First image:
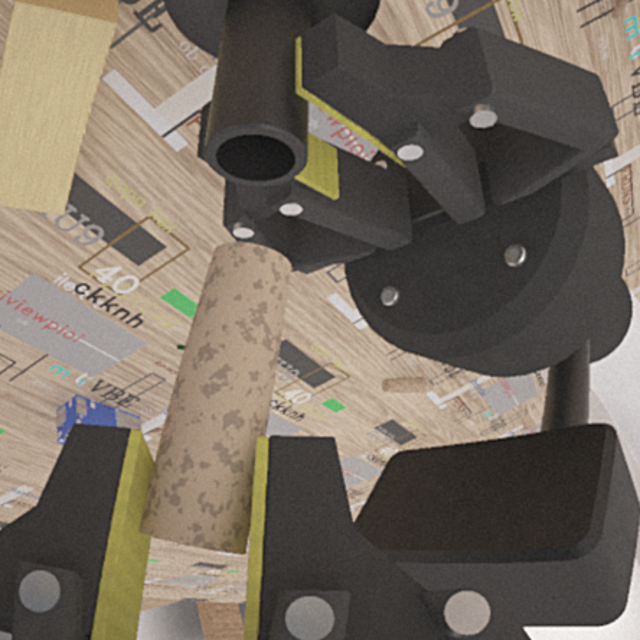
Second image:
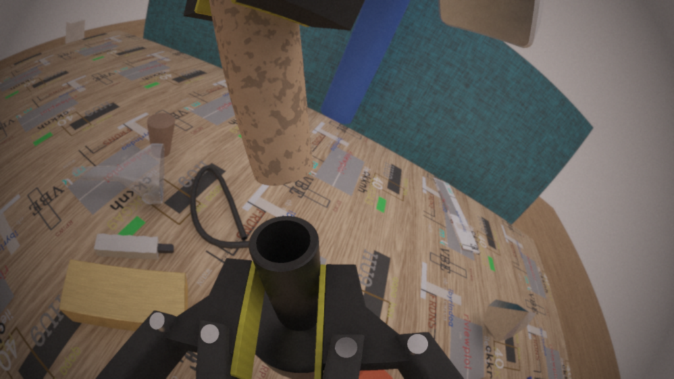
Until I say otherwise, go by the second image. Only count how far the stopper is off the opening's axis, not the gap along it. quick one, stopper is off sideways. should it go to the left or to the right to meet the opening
to the left
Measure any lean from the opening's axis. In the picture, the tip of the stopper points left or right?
right
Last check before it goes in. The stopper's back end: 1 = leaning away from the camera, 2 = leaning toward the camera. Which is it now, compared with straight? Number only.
1
